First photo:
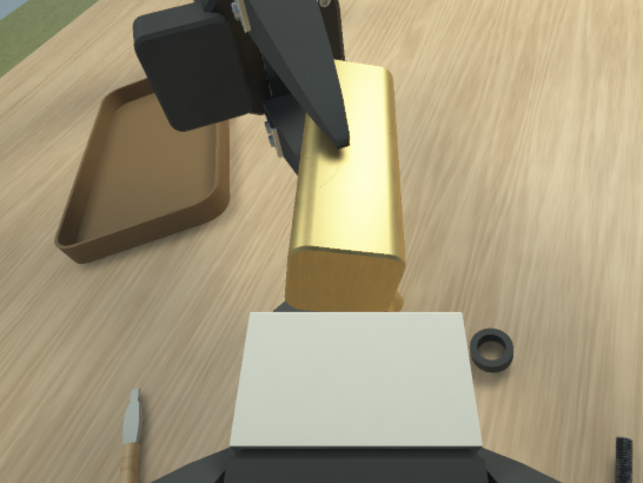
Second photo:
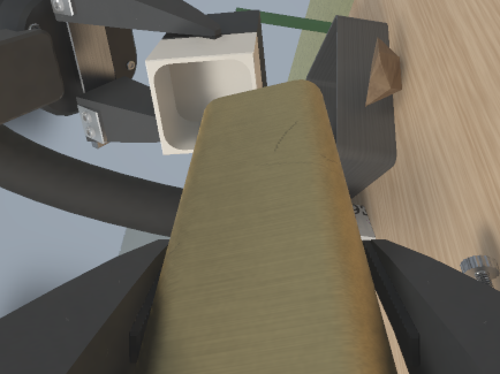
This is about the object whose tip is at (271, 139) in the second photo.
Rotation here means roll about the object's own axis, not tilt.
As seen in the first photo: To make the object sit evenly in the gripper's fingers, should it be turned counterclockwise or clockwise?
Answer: Counterclockwise
